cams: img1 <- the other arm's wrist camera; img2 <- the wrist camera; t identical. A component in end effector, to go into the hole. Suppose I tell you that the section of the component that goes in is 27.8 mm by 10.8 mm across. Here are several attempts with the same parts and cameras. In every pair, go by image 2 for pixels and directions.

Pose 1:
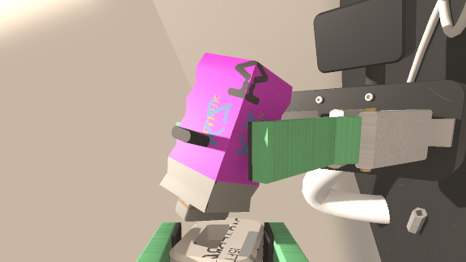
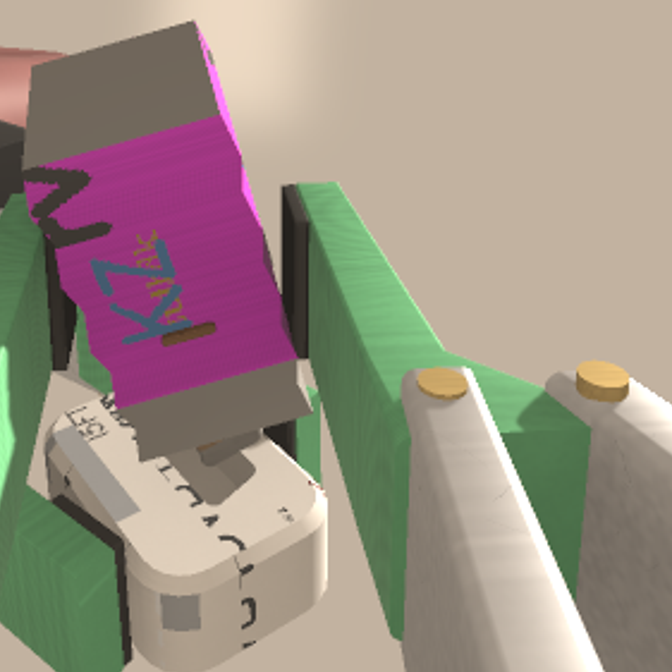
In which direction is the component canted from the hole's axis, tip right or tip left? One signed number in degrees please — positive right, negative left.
12
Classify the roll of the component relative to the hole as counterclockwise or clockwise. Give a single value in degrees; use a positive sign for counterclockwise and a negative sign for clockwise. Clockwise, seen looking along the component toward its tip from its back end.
-27
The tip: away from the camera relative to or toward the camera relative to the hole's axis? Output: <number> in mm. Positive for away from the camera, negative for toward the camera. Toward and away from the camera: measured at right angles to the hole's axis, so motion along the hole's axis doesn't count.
3

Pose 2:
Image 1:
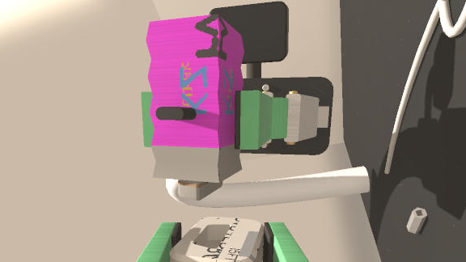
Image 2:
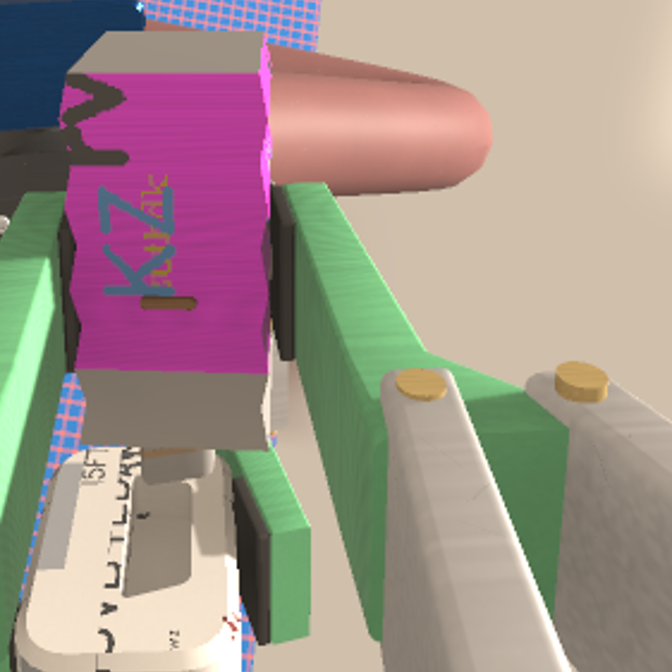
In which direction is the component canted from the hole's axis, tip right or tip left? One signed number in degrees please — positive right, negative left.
0
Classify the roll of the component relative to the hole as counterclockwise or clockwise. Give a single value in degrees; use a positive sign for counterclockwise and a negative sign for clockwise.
-5

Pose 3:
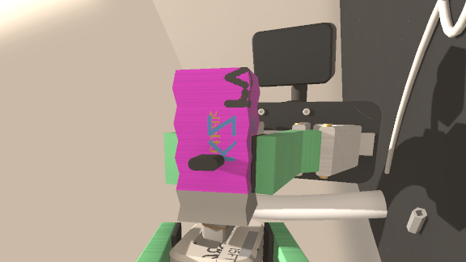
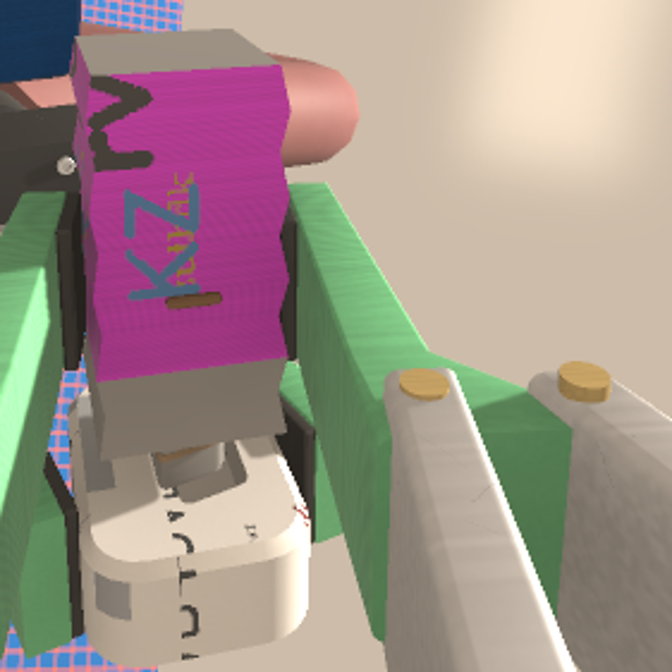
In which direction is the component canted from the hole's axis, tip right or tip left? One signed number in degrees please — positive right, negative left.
0
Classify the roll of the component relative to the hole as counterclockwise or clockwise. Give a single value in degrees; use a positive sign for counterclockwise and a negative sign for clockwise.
1
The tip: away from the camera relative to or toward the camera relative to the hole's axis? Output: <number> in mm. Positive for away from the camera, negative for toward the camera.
-1

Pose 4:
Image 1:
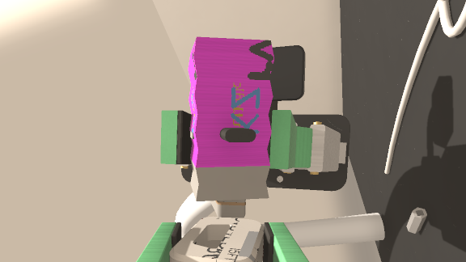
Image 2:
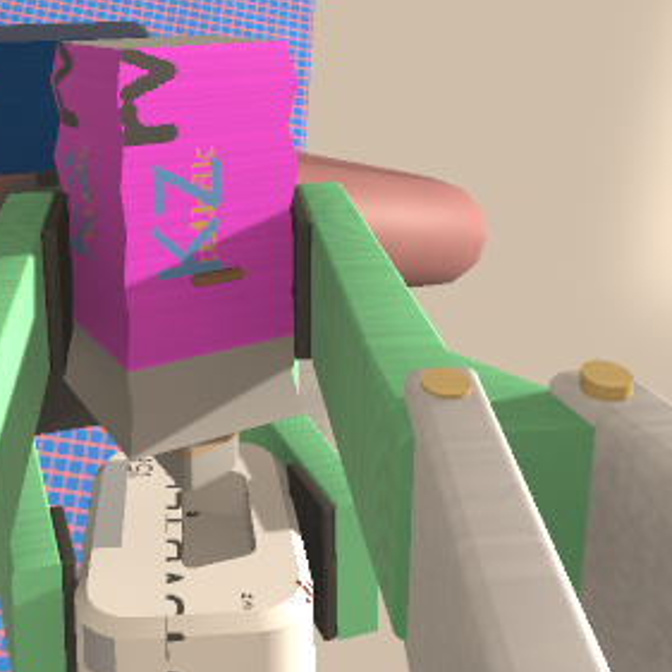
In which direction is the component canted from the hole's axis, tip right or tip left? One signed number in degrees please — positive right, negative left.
0
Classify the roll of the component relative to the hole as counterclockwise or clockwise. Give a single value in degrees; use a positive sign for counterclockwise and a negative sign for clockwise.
24
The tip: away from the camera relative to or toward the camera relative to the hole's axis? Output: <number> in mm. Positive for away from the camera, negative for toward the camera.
-1

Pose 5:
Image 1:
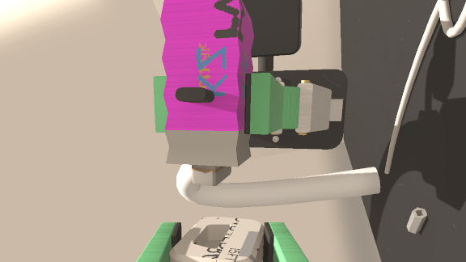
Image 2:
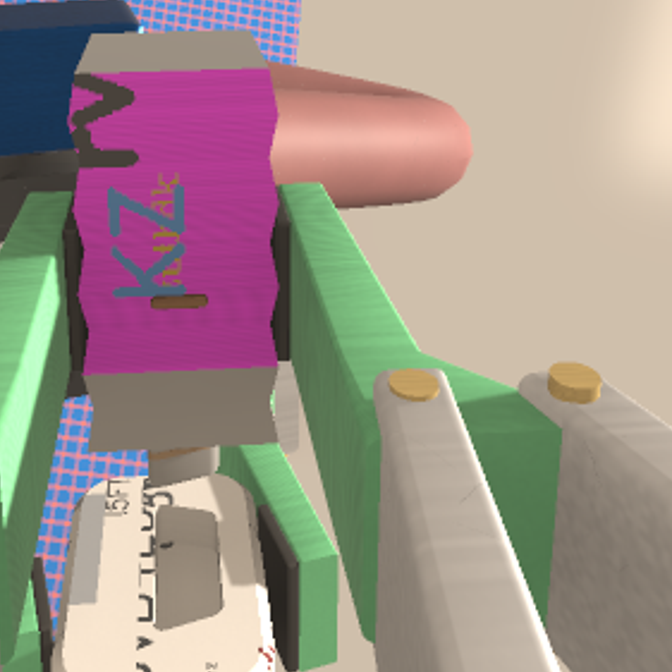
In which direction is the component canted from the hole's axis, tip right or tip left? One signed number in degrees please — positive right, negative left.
0
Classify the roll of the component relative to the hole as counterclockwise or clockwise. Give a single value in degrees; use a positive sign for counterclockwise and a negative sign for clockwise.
0
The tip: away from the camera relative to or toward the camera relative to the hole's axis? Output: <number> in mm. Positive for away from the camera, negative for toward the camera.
0

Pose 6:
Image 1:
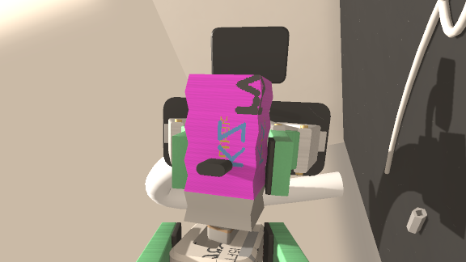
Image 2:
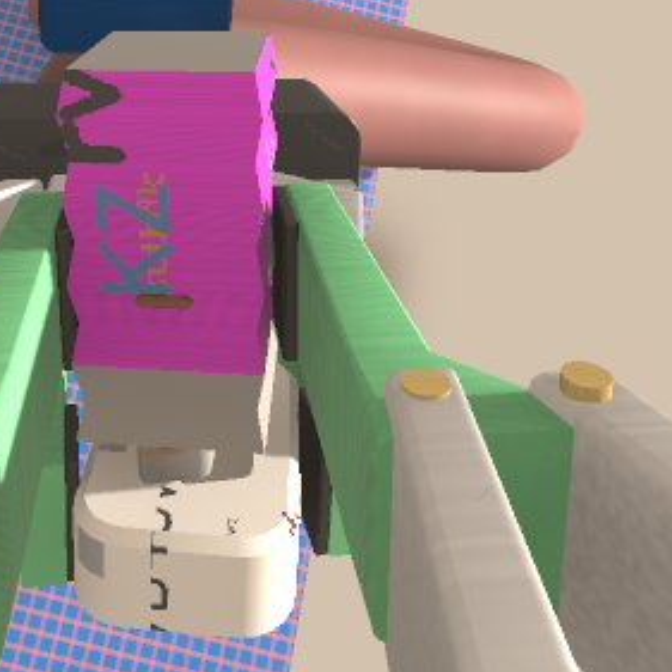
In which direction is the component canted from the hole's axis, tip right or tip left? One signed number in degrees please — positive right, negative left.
2
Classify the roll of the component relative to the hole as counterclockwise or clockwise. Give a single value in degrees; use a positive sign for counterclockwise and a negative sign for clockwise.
-3
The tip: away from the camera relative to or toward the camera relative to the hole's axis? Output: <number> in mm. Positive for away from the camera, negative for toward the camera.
-3
